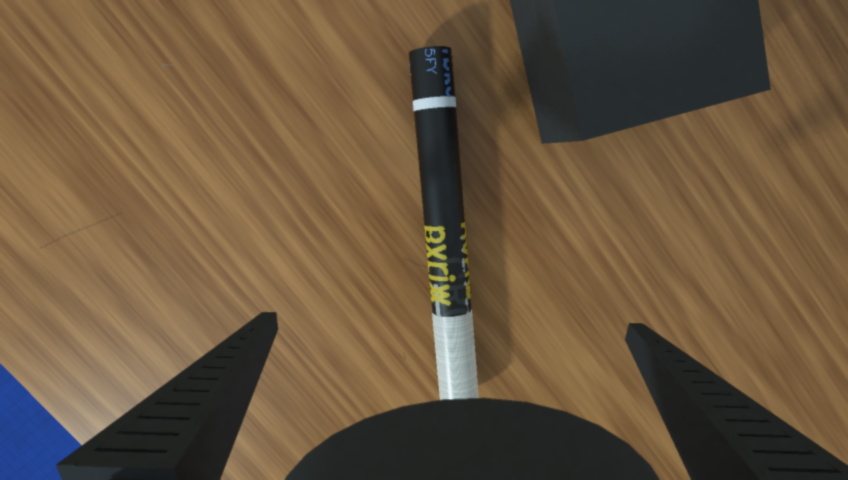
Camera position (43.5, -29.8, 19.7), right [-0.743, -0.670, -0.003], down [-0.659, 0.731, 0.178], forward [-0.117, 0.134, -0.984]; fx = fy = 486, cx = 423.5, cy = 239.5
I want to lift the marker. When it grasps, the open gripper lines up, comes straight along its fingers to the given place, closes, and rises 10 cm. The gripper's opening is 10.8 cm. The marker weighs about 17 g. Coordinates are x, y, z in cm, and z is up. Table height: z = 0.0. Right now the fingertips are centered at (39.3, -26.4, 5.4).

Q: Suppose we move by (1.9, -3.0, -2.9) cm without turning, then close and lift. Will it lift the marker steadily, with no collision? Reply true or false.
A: false
